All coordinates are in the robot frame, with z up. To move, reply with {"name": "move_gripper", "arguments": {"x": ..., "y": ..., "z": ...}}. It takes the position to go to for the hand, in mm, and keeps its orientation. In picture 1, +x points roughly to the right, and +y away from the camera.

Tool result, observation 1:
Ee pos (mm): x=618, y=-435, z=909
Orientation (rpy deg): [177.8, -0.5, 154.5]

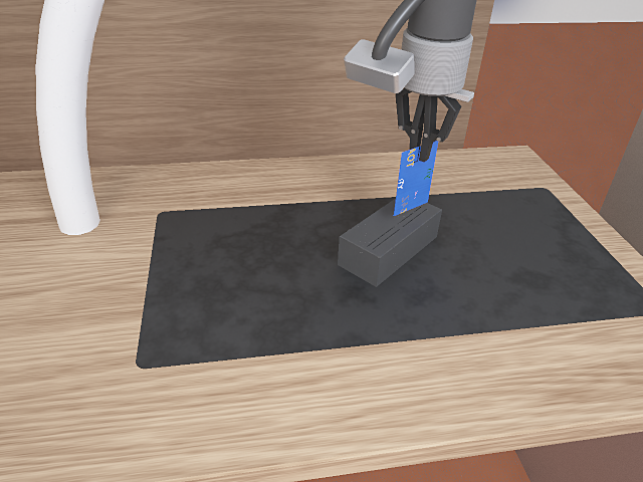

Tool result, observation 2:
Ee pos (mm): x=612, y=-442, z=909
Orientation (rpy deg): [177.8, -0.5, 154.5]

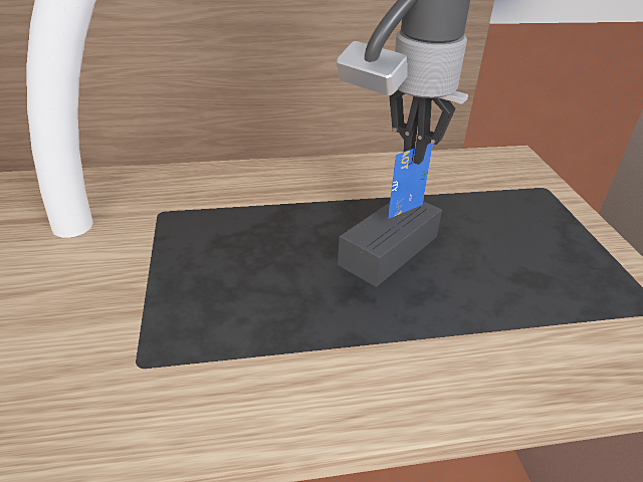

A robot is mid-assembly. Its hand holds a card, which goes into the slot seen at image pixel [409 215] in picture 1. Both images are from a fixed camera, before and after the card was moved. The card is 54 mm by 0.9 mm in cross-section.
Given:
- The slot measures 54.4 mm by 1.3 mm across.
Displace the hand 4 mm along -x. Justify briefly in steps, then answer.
Now at x=612, y=-442, z=909
Move by x=-4, y=0, z=0
x: 612 - 4 = 608
y: -442 + 0 = -442
z: 909 + 0 = 909
=> {"name": "move_gripper", "arguments": {"x": 608, "y": -442, "z": 909}}

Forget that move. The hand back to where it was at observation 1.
{"name": "move_gripper", "arguments": {"x": 618, "y": -435, "z": 909}}

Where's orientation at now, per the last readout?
[177.8, -0.5, 154.5]
